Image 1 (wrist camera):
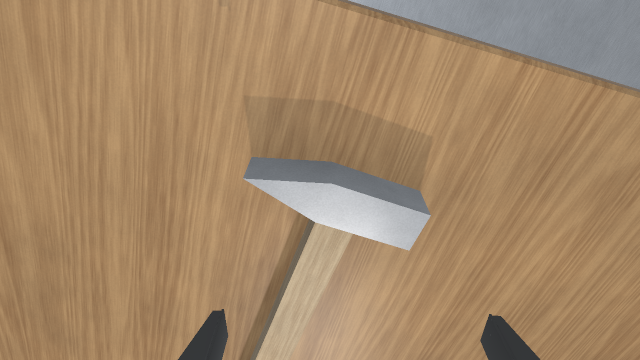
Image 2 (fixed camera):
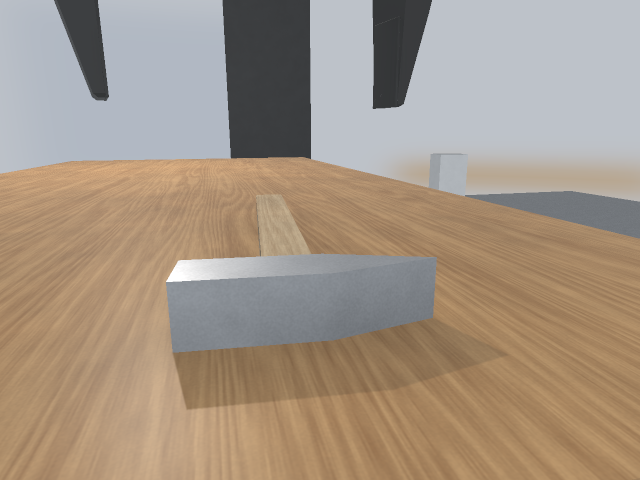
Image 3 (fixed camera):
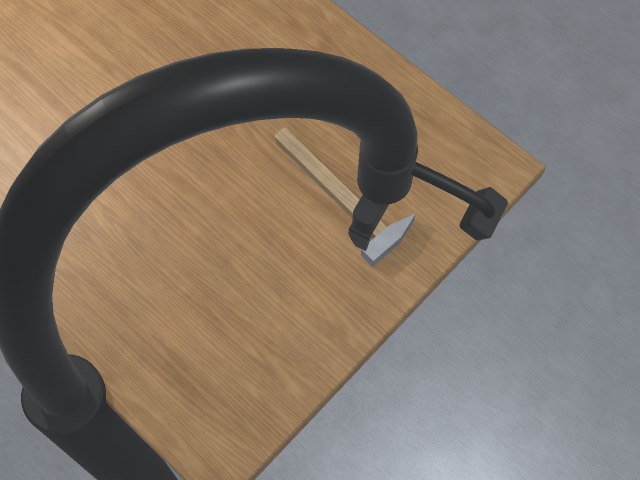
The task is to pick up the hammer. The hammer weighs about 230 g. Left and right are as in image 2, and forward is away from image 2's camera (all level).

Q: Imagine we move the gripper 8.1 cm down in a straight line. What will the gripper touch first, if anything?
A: The table
